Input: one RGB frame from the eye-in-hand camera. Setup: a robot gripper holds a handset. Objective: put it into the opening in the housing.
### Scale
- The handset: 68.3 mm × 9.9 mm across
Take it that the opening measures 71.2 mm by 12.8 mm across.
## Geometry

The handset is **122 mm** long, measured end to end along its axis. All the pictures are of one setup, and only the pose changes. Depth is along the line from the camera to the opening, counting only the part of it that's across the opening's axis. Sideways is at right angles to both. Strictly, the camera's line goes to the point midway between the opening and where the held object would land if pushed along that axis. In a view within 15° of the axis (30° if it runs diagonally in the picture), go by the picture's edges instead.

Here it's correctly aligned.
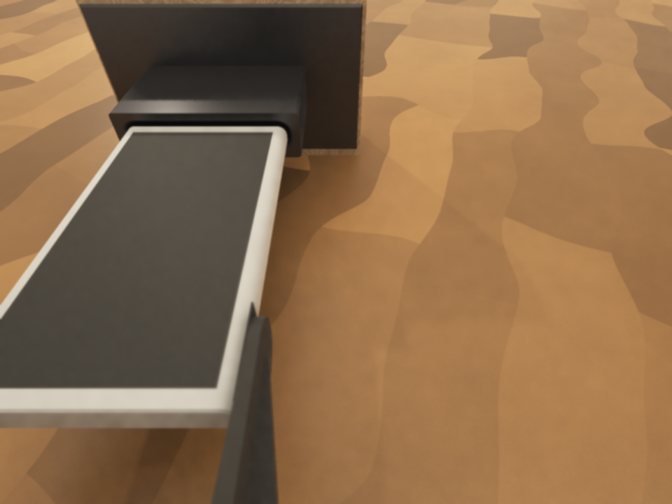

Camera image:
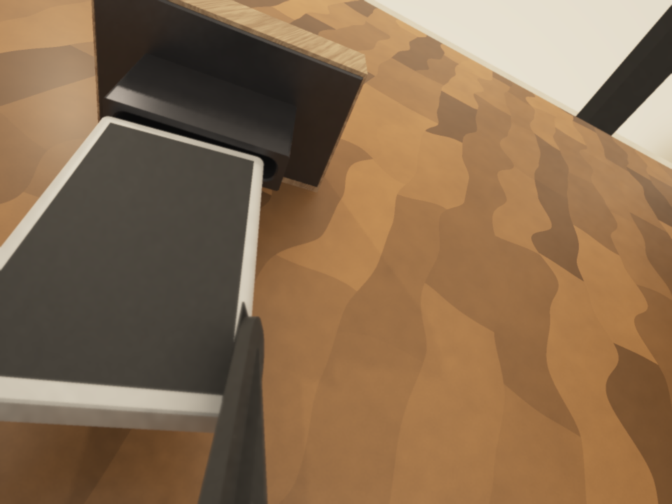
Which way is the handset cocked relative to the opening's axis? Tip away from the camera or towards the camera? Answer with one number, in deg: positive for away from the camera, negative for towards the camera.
5
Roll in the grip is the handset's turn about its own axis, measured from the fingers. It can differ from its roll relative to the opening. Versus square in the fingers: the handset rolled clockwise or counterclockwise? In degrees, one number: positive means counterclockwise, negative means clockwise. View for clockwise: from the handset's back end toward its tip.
-21
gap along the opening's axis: 3 mm
